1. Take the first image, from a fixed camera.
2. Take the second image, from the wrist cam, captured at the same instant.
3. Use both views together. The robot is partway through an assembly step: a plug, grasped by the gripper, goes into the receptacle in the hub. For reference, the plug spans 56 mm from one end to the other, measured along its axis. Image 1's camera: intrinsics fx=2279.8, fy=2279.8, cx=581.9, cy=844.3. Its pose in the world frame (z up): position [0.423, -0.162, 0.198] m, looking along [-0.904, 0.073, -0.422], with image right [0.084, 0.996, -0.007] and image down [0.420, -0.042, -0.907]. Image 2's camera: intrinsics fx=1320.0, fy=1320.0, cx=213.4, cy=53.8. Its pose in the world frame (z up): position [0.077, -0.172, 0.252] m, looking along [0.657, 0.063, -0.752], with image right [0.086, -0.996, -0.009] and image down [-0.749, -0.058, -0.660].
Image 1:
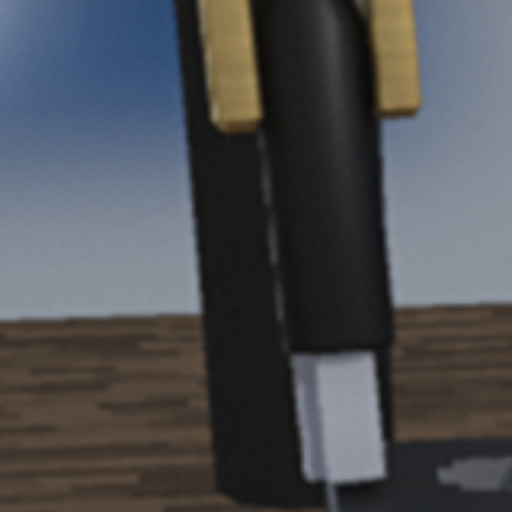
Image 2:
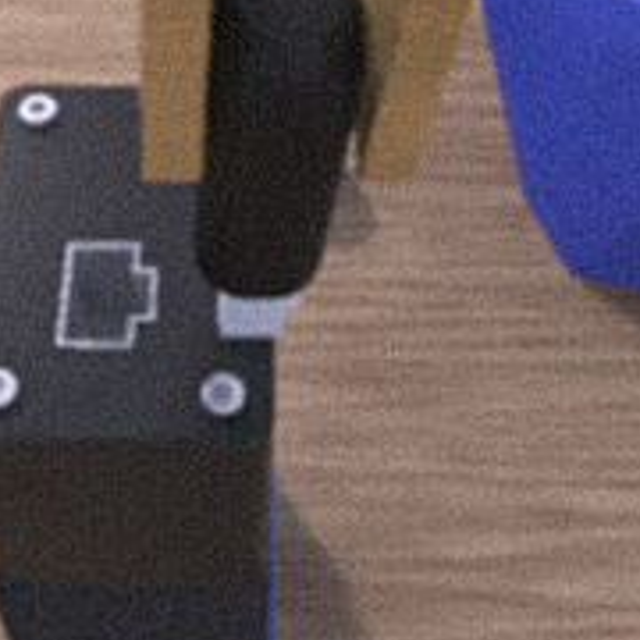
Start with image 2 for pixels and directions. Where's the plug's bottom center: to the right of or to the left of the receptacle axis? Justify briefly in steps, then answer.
Bottom at x=248, y=287, receptacle at x=99, y=293
Gap along the axis ≈ 0.9 mm
Pushed straight in, it lands at x=247, y=292
Its miss has a component of 148.4 px right
Scale that way ≈ 8.86 px/mm
Offset = 148.4 / 8.86 = 16.7 mm
=> right
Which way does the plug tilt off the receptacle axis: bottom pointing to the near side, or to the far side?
far side
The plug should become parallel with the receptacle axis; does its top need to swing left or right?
left
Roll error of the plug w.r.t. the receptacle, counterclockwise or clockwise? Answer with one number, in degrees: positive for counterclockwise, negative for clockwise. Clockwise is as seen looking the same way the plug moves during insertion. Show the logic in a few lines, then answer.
Across its bottom, its midline runs from x=208, y=287 to x=287, y=287
Matched to the receptacle, that would run from x=208, y=286 to x=287, y=289
So it's rolled about 3° counterclockwise
=> 3
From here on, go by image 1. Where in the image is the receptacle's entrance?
x=491, y=474
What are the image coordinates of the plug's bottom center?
x=352, y=474
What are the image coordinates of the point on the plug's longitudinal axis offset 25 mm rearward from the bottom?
x=330, y=259
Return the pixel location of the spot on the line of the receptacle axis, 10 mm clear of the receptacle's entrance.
x=489, y=392
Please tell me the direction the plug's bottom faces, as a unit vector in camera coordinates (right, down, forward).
[0.07, 0.95, 0.32]
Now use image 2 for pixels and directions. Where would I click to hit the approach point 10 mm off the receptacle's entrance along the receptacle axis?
x=92, y=244
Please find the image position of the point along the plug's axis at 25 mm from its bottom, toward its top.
x=262, y=179
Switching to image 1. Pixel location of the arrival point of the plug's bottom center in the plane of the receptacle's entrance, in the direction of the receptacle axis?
x=353, y=481
